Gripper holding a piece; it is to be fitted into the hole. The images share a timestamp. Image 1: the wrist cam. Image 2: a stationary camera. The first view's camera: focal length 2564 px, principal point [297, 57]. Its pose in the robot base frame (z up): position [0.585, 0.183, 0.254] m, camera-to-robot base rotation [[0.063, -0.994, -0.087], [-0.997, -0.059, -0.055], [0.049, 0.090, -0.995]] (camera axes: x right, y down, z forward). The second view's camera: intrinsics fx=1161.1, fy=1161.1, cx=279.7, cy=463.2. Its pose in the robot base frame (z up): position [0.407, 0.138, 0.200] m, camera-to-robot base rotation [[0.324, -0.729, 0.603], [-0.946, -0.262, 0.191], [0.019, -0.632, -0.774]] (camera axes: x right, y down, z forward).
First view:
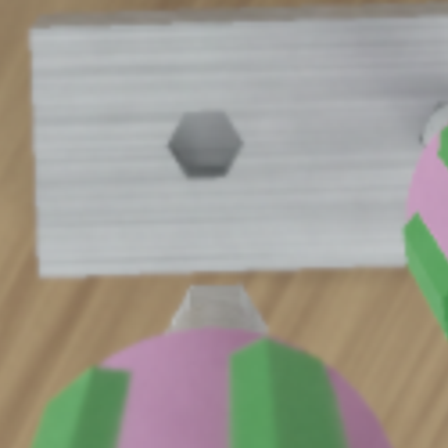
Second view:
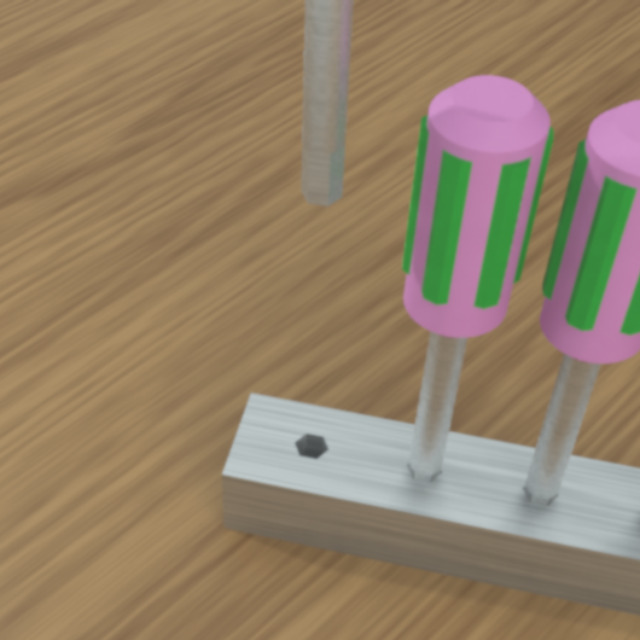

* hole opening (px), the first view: [205, 144]
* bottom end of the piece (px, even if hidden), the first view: [217, 327]
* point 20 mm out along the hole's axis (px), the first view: [208, 174]
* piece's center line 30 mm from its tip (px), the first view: [215, 417]
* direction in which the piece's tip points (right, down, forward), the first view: [-0.03, -0.06, 1.00]
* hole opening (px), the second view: [311, 446]
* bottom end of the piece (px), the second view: [321, 196]
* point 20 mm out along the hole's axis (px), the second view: [315, 378]
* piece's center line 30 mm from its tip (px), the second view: [328, 16]
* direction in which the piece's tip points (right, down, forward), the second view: [-0.01, 0.66, 0.75]
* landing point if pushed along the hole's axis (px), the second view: [306, 460]
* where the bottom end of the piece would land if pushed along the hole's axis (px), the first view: [204, 188]

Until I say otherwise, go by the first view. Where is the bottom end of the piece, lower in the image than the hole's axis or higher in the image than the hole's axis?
lower

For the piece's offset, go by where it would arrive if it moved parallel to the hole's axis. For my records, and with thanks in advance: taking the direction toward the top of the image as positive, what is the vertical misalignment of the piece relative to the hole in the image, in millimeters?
-4 mm

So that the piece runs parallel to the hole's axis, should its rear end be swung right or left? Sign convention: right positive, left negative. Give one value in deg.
1.2

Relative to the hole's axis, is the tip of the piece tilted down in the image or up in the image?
down

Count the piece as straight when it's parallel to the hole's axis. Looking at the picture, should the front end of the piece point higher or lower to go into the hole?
higher
